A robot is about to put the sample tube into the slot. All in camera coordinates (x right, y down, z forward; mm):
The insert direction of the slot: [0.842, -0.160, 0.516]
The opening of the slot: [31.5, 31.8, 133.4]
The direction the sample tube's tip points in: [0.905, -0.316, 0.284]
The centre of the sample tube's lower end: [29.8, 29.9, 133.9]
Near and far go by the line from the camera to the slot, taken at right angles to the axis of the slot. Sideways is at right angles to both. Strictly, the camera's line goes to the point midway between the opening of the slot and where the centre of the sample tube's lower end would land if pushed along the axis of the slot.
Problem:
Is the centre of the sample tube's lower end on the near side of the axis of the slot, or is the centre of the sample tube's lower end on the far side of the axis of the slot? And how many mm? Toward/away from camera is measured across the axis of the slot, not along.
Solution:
Far side, 0.3 mm

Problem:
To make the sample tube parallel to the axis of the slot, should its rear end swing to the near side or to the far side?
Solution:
Near side

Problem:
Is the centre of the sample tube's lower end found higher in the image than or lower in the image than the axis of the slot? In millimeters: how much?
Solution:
Higher, 2.4 mm

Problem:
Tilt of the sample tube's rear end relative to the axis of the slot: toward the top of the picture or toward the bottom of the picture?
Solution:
Down
